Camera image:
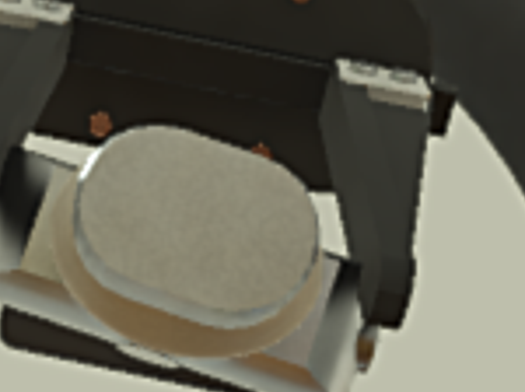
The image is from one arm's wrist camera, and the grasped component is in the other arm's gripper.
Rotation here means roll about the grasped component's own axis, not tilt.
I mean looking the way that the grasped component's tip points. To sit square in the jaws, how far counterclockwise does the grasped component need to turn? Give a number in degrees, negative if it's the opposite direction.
-7

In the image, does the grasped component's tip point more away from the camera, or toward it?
Toward

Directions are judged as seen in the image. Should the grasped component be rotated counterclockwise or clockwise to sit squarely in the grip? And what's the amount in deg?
Counterclockwise, 7°

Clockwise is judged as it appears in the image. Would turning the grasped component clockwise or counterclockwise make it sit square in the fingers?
Counterclockwise
